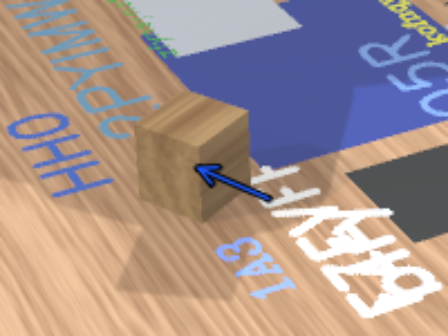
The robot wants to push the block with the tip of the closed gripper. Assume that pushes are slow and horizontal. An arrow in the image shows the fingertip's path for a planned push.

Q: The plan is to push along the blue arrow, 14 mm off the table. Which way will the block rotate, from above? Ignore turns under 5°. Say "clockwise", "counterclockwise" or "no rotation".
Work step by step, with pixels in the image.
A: The push goes from (269, 198) to (198, 168).
In the image, it goes mostly left.
The center of mass is at (193, 155). Projected to the push's height, it's at (193, 147).
The push's line passes below the center of mass.
Pushing left, below the center of mass, turns it clockwise.
Answer: clockwise
